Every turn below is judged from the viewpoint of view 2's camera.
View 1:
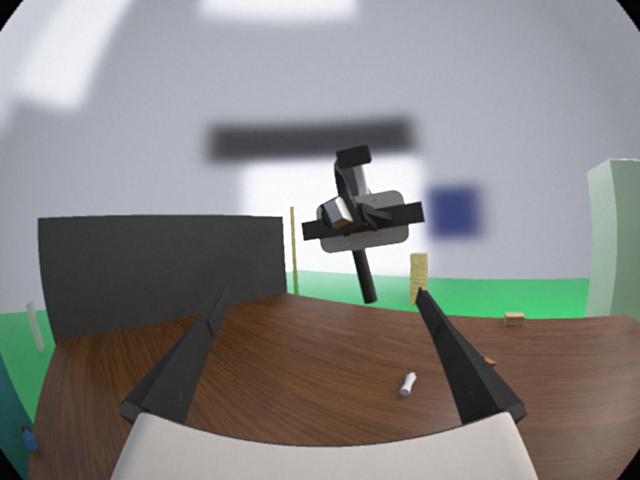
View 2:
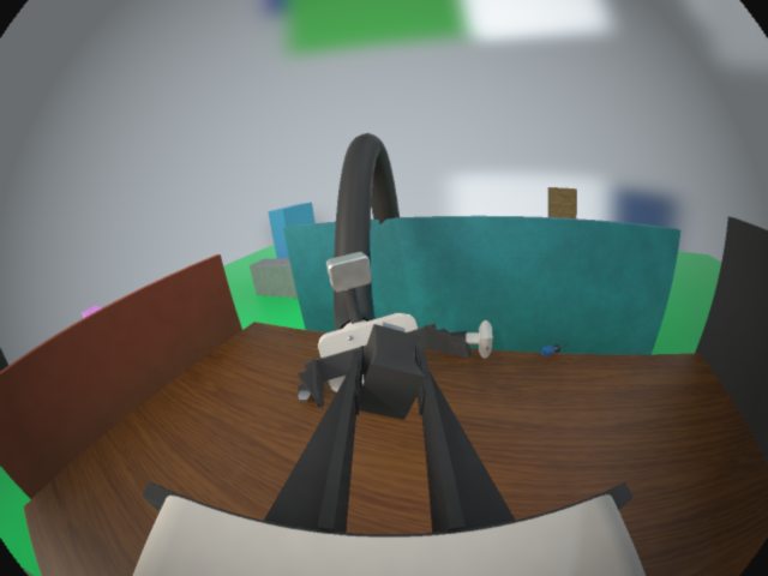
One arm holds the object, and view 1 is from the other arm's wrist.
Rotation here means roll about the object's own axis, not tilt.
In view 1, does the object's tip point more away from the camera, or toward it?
Toward

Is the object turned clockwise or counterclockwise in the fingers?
Clockwise

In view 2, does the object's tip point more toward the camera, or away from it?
Away
